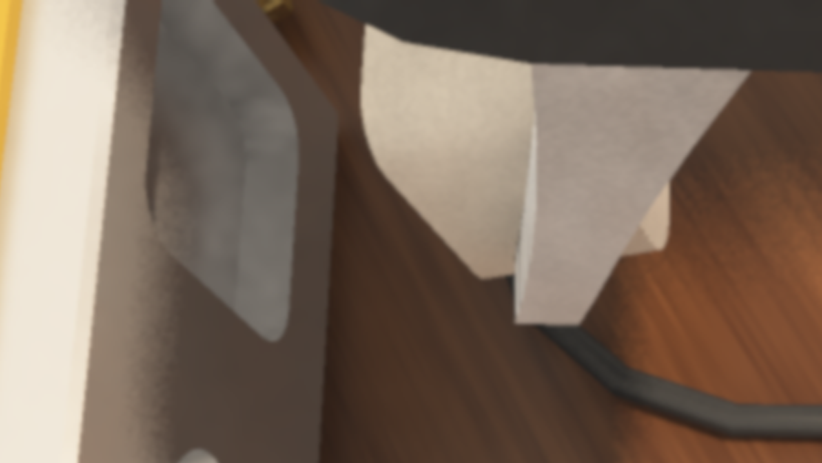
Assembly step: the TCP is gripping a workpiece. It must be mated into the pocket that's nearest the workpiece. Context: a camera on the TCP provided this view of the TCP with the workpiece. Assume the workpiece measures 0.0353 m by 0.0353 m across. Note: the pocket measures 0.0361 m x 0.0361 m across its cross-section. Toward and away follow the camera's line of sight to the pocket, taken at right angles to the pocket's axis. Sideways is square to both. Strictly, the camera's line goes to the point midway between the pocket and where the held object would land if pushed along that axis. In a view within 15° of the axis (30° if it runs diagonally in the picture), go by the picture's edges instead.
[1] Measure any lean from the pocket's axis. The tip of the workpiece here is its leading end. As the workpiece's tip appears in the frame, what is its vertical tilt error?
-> Tip tilted down
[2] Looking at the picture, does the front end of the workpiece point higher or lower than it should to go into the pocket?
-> lower
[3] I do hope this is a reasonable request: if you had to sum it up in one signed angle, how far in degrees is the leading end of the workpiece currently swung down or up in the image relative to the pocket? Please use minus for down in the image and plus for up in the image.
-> -2°
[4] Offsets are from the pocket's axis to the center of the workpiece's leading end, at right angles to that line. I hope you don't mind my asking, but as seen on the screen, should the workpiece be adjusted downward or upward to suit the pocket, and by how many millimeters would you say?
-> Downward, 4.3 mm
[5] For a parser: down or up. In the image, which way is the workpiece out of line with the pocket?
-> up
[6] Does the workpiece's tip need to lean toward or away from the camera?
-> It needs to lean toward the camera.
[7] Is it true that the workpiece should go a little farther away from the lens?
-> Yes
